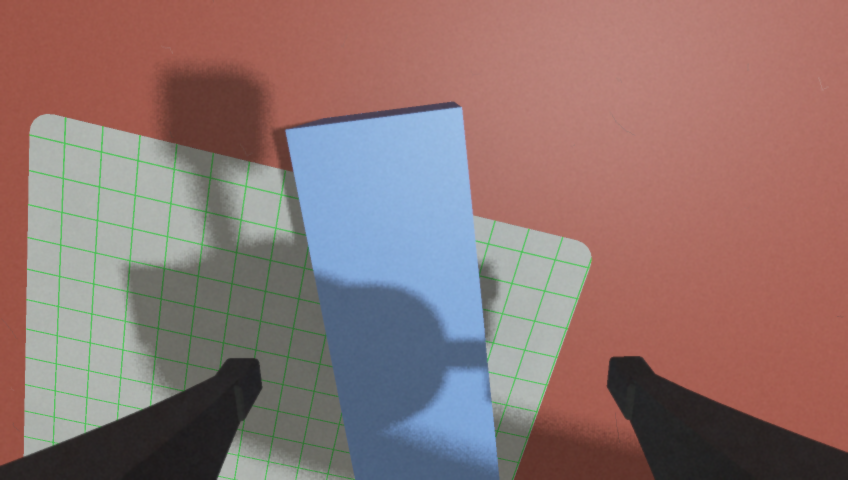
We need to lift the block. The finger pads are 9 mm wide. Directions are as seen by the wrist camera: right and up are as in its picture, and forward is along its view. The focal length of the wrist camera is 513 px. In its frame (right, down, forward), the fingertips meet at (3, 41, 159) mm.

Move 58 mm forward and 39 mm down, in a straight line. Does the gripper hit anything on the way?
No.

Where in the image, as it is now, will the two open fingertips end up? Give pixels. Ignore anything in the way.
(304, 429) and (558, 428)

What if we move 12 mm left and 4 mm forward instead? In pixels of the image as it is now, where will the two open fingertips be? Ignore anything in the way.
(226, 370) and (563, 369)

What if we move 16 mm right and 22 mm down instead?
(314, 444) and (660, 443)

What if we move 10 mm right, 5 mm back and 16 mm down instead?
(289, 430) and (647, 429)

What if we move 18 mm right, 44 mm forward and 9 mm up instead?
(341, 323) and (613, 321)

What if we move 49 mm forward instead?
(299, 342) and (563, 341)

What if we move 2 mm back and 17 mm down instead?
(259, 432) and (609, 431)

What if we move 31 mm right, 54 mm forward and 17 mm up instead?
(377, 299) and (637, 297)

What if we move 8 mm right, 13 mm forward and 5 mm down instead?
(296, 377) and (616, 376)
